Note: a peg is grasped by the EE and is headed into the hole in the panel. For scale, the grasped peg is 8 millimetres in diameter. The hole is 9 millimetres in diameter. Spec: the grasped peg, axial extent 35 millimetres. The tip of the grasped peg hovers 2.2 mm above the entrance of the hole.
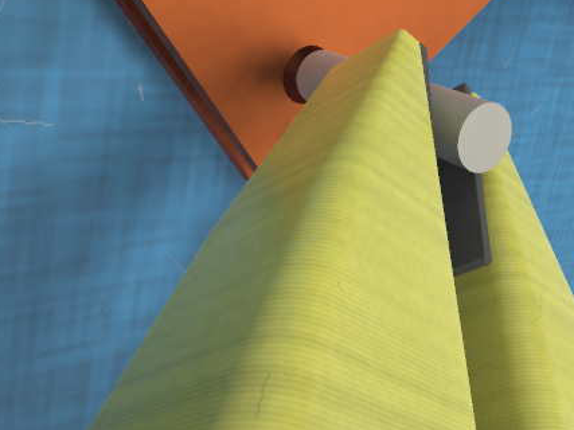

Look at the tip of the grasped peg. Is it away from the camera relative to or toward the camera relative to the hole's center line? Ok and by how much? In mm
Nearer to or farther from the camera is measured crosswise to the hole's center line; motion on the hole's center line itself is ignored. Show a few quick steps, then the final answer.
Tip at [320, 77], hole at [308, 74]
Gap along the axis ≈ 2.2 mm
Pushed straight in, it lands at [311, 73]
Its miss has a component of 2.6 px away from the camera
Scale that way ≈ 5.15 px/mm
Offset = 2.6 / 5.15 = 0.5 mm
Final answer: 0.5 mm away
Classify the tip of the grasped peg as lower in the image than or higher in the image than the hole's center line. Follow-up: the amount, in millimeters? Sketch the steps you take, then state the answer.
Tip at [320, 77], hole at [308, 74]
Gap along the axis ≈ 2.2 mm
Pushed straight in, it lands at [311, 73]
Its miss has a component of 2.9 px up in the image
Scale that way ≈ 6.74 px/mm
Offset = 2.9 / 6.74 = 0.4 mm
Final answer: 0.4 mm higher
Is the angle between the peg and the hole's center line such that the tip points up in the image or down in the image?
Down
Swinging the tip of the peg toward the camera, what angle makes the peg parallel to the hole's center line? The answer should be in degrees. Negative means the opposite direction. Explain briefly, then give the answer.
If it were straight, the peg would be seen about 41° from end-on
It's seen about 34° from end-on
Its rear end leans 41 - 34 = 7° toward the camera, so its tip points away from the camera
Final answer: +7
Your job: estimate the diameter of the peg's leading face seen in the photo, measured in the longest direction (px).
55
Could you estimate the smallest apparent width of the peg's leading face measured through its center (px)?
45
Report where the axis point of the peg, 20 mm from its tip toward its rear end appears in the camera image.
[403, 107]
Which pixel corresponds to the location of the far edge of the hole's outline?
[328, 83]
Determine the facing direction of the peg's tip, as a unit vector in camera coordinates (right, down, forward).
[-0.56, -0.22, 0.80]
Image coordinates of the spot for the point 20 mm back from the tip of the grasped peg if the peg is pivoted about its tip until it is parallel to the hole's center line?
[415, 117]
